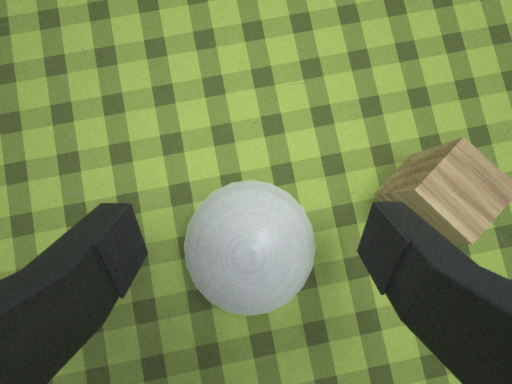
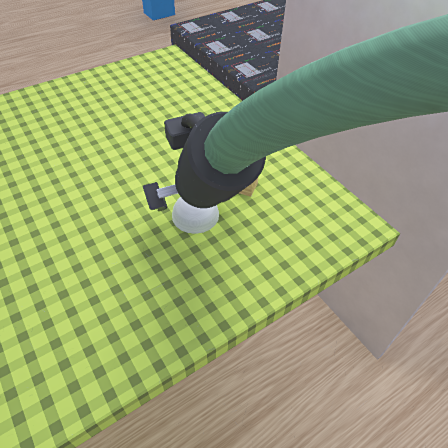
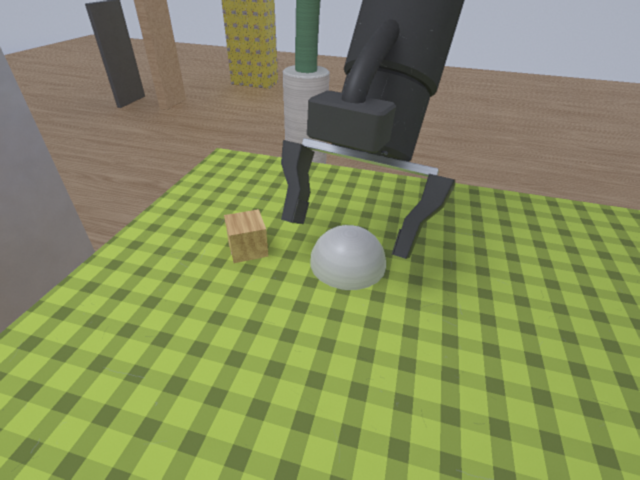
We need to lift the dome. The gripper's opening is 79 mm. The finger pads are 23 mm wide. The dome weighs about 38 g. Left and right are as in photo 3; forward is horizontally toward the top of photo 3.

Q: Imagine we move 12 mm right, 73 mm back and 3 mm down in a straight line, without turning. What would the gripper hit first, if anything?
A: Nothing
